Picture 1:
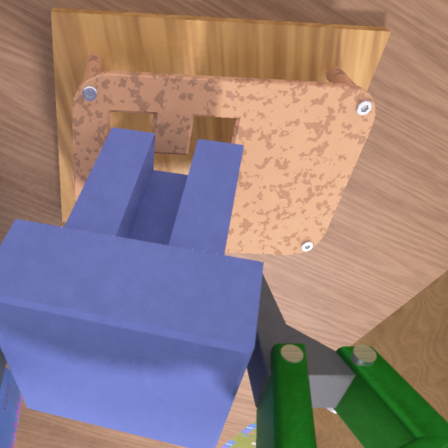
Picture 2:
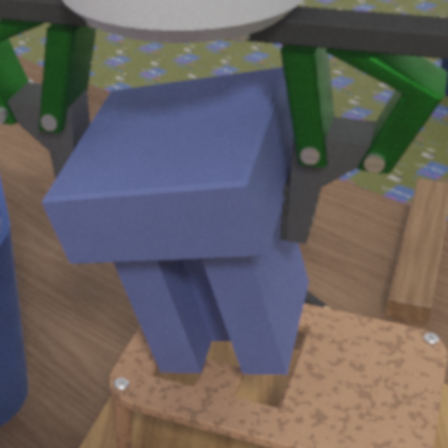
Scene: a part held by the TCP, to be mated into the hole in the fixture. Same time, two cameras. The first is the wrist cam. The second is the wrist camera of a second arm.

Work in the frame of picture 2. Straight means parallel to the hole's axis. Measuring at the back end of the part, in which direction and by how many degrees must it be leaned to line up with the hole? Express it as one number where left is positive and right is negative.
-16°
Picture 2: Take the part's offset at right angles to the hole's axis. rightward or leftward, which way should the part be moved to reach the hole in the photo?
leftward
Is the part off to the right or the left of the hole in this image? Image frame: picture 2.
The right
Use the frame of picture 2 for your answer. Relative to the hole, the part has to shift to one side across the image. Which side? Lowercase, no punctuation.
left
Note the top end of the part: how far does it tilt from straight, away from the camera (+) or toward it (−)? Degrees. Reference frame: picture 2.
-5°
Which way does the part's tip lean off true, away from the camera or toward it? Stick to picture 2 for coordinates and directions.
Away
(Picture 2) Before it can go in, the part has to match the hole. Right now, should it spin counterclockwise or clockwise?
clockwise
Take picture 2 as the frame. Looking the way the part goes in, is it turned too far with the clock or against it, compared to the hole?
Against it
